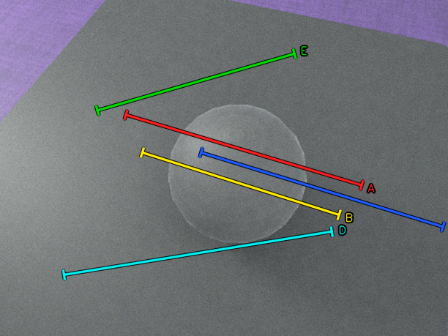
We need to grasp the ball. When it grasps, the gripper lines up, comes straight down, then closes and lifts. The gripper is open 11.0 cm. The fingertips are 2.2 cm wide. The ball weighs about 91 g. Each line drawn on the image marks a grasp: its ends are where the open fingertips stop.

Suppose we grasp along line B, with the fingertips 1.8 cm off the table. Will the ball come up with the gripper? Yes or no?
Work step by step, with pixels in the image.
Open fingertips: [142, 152] and [339, 214]
Way in: clear.
The fingers overlap it by 4.8 cm from their tips.
Width at the pads: 6.6 cm
Once gripped, the pads press on it head-on.
Weight: about 91 g
Center of mass: [237, 173], 0.2 cm horizontally from the middle of where it's gripped
The pads can hold that.
Answer: Yes
